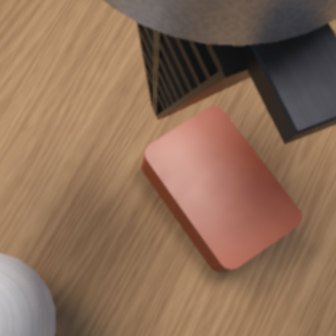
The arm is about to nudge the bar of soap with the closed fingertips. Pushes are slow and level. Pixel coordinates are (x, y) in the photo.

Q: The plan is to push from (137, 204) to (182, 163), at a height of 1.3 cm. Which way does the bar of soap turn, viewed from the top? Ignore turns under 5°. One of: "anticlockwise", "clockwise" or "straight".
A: clockwise
